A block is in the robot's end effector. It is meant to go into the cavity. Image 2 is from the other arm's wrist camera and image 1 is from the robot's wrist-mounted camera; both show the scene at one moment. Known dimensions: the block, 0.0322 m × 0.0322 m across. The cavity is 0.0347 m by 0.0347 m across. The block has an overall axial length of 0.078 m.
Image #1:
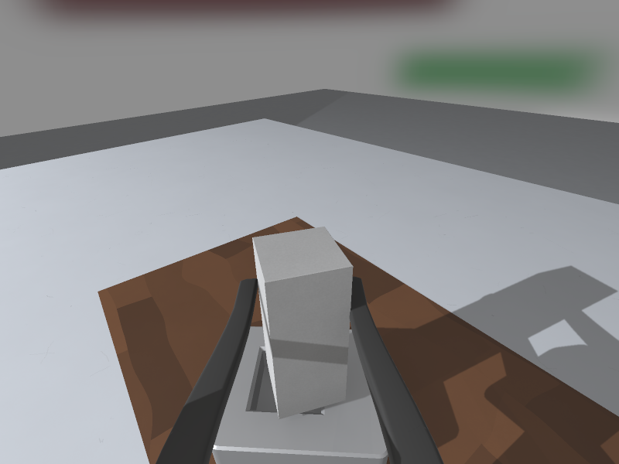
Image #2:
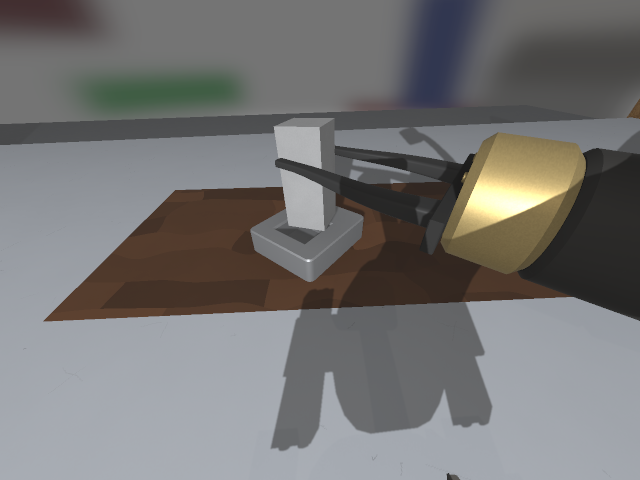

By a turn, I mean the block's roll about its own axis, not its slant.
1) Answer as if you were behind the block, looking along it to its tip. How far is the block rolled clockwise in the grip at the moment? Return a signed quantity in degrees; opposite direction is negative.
-16

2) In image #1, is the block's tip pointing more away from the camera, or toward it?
away
